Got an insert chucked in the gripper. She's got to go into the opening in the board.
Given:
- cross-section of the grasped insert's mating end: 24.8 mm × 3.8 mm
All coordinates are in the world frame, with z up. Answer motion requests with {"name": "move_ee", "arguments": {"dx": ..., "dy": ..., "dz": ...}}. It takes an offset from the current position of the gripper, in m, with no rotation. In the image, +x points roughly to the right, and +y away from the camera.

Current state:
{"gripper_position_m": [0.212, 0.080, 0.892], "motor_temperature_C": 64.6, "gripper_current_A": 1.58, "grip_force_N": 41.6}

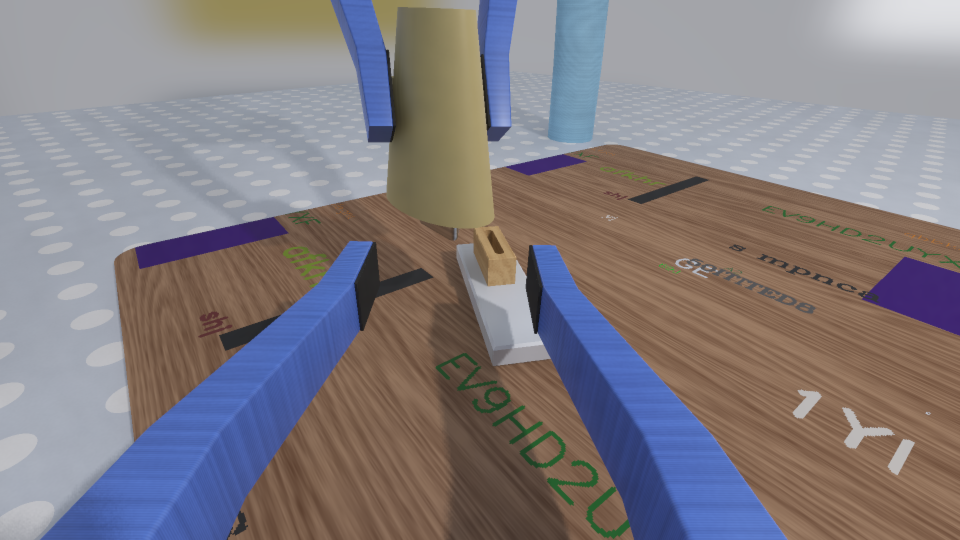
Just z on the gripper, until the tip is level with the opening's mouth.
{"name": "move_ee", "arguments": {"dx": 0.000, "dy": 0.000, "dz": -0.010}}
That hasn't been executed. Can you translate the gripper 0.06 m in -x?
{"name": "move_ee", "arguments": {"dx": -0.060, "dy": 0.000, "dz": 0.000}}
